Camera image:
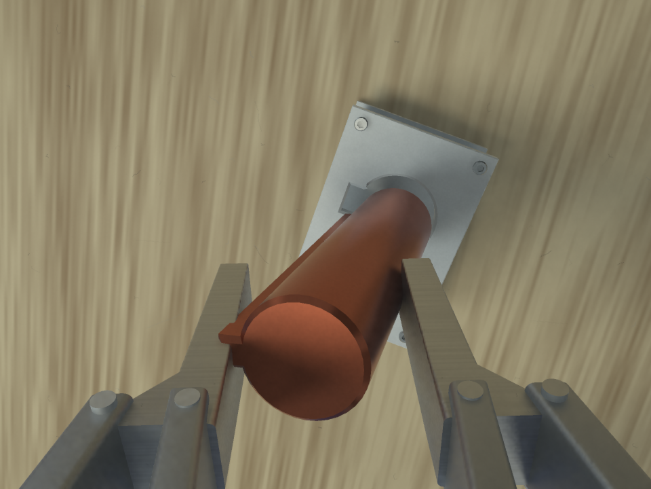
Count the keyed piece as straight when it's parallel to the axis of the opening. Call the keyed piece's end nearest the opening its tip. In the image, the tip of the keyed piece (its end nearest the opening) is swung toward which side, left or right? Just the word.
right
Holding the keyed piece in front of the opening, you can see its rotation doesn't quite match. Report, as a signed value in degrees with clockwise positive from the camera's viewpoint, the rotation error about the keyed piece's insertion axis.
-20.9 degrees
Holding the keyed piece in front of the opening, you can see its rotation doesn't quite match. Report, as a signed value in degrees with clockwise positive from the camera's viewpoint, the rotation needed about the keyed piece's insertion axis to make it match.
+20.9 degrees
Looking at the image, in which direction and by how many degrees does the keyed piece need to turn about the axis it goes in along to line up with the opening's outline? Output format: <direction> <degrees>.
clockwise 20.9
